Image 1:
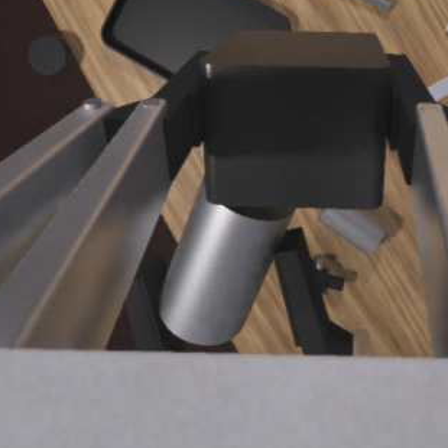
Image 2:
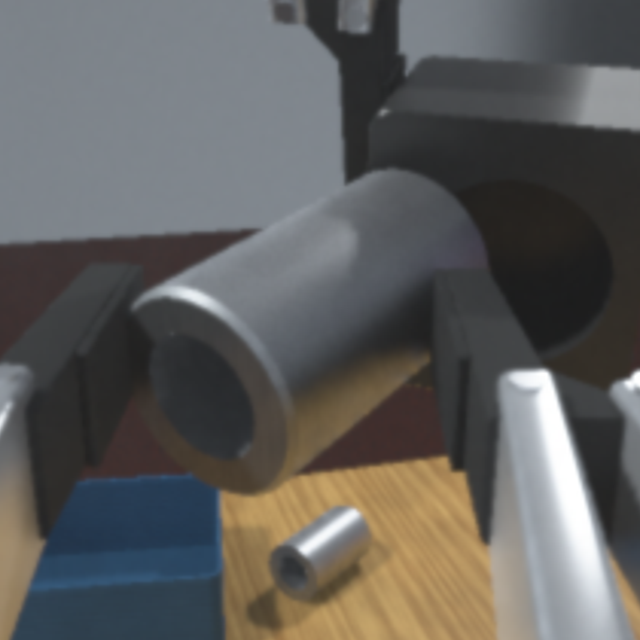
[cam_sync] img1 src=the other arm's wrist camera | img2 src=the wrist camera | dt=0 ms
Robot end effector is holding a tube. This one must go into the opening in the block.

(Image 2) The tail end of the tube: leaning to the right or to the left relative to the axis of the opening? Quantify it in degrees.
20 deg left
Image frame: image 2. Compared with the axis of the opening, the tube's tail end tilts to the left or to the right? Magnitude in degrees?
20 deg left
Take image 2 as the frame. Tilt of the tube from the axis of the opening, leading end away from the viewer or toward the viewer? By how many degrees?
7 deg toward
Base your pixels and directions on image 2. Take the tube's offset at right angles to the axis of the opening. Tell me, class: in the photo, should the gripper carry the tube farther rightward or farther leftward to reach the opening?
It should carry it farther rightward.
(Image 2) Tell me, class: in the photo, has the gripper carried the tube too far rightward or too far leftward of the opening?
It has carried it too far leftward.
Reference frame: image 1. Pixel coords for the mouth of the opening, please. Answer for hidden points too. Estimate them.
(305, 162)
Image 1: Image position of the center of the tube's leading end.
(251, 187)
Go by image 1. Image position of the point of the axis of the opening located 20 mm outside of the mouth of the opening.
(305, 209)
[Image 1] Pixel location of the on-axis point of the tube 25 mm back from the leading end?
(230, 240)
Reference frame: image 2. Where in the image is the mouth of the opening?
(508, 276)
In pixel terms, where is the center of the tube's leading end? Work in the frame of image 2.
(406, 258)
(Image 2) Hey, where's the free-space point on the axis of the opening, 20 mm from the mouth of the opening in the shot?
(497, 322)
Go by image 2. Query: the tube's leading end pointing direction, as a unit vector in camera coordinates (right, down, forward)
[0.58, -0.40, 0.71]
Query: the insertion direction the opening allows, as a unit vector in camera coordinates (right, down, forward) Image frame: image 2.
[0.25, -0.46, 0.85]
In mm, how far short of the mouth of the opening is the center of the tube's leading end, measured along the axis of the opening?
8 mm
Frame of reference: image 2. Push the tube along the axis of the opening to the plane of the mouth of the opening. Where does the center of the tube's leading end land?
(414, 241)
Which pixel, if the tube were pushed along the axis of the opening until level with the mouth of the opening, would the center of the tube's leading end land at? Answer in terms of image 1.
(251, 167)
